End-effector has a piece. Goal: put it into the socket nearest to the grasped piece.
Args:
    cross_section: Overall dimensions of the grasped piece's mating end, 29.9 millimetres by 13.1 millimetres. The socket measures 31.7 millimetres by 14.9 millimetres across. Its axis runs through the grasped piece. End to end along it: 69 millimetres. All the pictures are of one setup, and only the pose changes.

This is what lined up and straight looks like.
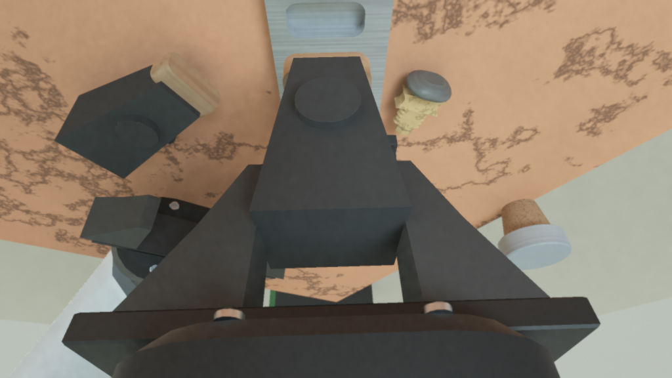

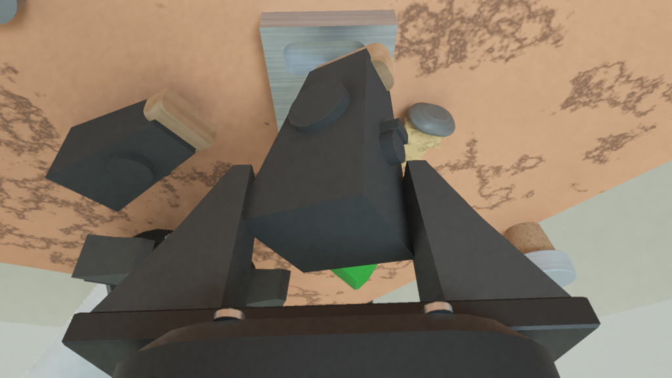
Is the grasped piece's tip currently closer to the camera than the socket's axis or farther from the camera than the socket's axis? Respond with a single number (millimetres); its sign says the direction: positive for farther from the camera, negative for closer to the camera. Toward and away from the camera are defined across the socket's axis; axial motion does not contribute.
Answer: -4.5
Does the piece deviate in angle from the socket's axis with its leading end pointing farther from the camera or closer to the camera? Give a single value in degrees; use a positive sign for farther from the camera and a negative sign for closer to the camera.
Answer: 0.9
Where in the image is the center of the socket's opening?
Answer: (325, 58)
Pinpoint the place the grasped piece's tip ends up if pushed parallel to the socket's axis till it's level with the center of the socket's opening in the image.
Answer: (350, 46)
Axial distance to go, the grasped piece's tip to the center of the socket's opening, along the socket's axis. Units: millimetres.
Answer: 13.3 mm

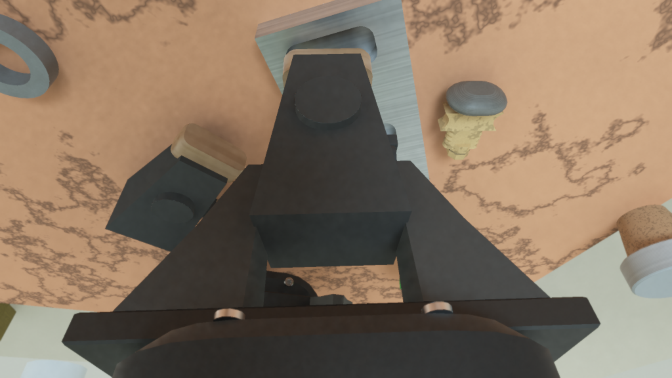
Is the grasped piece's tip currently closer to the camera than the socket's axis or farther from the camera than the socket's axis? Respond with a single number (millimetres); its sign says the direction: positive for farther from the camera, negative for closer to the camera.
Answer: 1.9
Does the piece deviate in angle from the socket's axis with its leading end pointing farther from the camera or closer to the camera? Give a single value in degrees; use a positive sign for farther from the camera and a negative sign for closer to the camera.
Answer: -6.3
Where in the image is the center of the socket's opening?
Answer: (331, 55)
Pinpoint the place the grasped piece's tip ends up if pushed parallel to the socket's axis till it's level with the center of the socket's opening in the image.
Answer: (327, 60)
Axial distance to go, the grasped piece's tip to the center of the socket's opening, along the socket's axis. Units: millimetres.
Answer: 2.4 mm

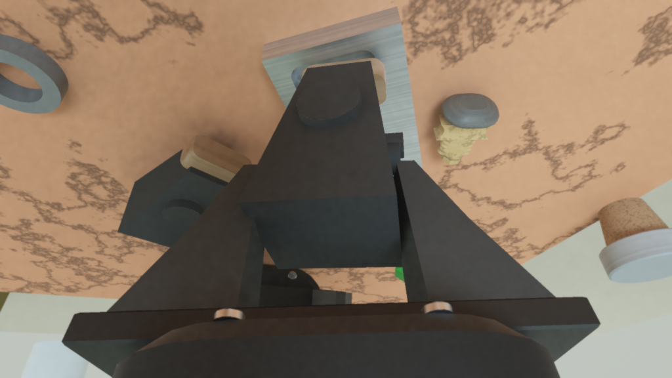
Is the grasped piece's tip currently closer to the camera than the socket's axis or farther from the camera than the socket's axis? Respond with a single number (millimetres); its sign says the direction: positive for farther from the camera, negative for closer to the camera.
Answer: -0.9
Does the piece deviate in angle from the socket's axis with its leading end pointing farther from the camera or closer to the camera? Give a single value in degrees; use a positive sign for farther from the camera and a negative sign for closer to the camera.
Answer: 4.9
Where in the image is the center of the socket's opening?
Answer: (334, 75)
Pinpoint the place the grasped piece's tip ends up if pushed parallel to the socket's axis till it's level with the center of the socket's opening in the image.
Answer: (344, 72)
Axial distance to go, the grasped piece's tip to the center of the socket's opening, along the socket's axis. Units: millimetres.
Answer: 2.4 mm

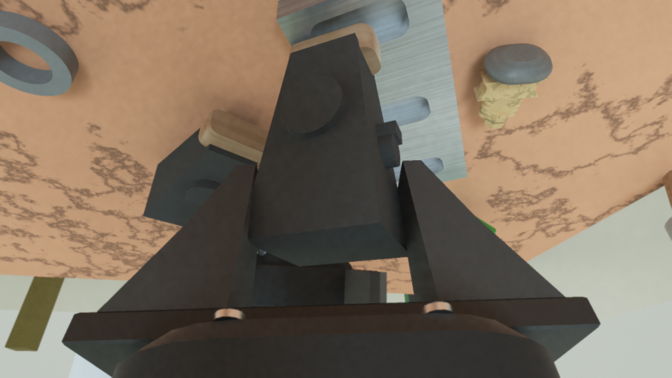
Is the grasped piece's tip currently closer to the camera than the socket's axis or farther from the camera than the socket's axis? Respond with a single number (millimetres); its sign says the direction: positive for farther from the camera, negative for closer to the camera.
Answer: 4.3
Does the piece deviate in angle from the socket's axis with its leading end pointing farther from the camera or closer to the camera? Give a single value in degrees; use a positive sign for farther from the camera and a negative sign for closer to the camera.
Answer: -7.6
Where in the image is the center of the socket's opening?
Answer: (359, 30)
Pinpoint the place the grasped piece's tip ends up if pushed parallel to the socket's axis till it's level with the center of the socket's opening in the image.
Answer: (333, 43)
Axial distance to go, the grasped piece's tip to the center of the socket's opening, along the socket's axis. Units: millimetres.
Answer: 1.7 mm

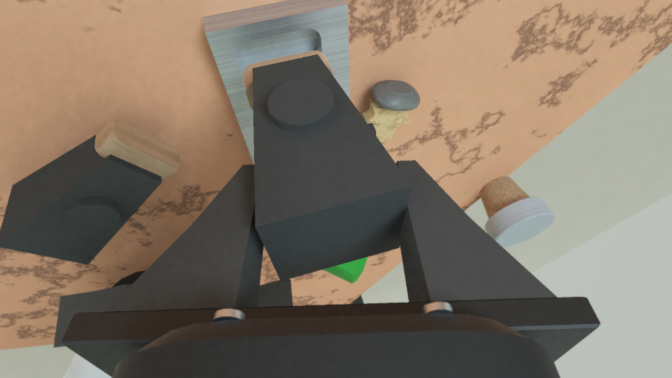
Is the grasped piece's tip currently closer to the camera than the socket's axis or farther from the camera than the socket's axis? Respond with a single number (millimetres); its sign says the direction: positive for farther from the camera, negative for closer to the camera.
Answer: 0.2
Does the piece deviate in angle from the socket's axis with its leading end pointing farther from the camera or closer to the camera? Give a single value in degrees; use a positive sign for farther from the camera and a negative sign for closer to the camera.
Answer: 0.2
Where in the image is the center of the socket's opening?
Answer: (280, 53)
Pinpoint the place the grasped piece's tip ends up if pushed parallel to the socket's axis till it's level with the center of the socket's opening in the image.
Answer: (280, 54)
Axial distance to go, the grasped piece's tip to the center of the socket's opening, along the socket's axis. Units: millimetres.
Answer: 10.9 mm

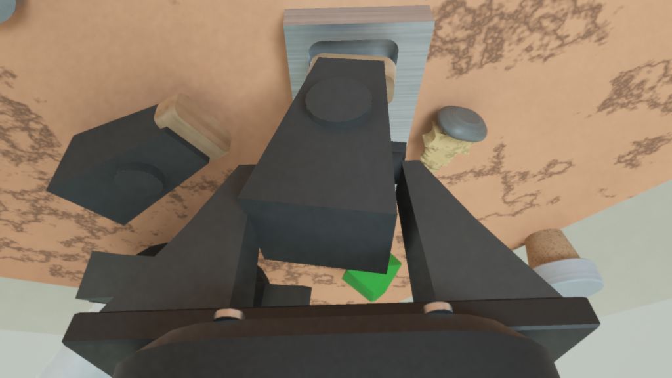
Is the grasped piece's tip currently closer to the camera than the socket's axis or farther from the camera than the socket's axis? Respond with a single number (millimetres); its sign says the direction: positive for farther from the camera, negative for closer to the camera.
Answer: 2.5
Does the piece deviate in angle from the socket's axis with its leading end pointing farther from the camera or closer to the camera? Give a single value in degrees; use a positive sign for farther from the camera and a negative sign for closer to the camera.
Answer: 1.9
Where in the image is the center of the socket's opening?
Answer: (353, 59)
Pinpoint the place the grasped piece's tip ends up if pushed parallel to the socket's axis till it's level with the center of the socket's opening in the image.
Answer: (352, 65)
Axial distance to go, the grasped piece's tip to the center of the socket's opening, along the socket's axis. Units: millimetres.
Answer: 2.9 mm

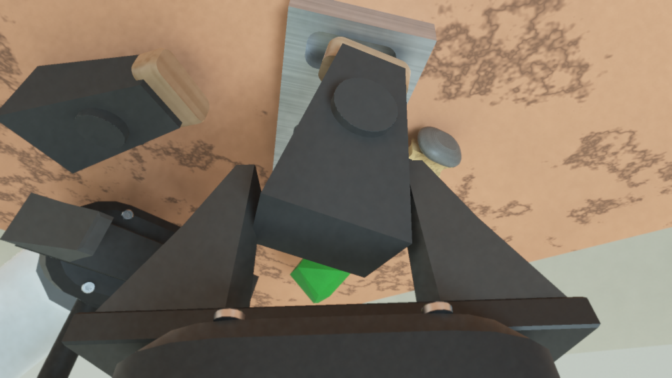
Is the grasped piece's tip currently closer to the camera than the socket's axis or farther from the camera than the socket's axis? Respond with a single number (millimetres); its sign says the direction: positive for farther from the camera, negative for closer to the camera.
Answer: -0.2
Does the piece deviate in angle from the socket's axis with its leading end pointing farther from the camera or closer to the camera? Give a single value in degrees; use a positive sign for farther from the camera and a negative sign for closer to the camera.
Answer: -4.3
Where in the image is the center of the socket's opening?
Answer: (350, 57)
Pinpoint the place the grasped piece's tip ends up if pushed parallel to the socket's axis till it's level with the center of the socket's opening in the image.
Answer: (367, 58)
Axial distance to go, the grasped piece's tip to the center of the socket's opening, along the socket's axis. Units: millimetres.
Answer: 2.7 mm
